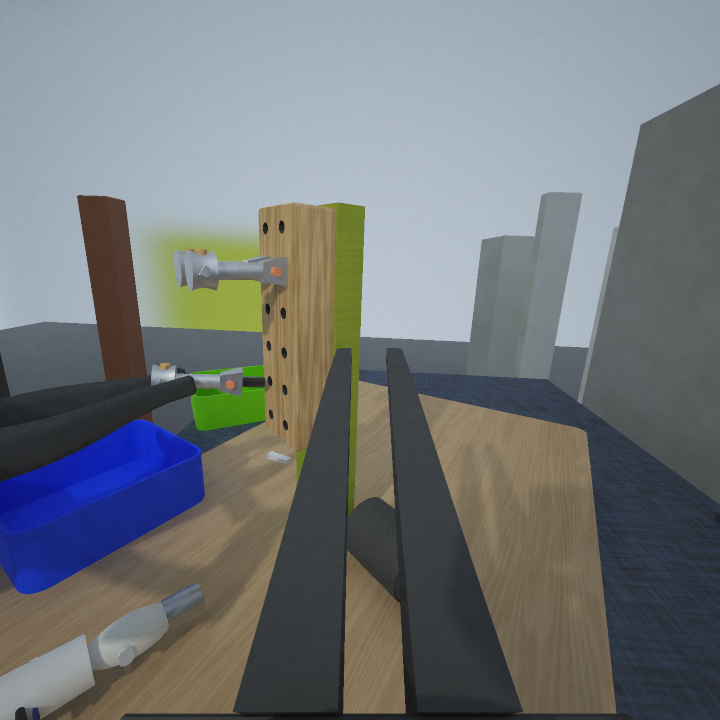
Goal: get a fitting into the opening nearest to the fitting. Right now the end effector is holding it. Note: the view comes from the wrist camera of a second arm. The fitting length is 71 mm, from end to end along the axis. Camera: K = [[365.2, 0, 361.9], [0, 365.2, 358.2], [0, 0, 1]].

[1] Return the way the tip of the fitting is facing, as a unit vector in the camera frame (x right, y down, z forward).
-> [0.93, 0.04, 0.37]

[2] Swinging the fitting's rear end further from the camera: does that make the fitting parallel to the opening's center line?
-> no

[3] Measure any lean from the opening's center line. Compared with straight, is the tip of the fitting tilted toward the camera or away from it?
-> The tip is tilted 16° toward the camera.

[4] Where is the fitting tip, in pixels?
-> (264, 382)

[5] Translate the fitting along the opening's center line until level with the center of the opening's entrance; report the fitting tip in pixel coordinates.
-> (270, 381)

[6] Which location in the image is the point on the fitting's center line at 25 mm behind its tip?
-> (227, 381)

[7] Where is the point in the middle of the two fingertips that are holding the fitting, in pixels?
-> (190, 379)

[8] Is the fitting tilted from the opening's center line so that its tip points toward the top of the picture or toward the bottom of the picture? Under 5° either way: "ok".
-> down

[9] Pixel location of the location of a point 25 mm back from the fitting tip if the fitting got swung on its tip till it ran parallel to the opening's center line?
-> (230, 388)

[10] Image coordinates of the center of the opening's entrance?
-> (269, 380)
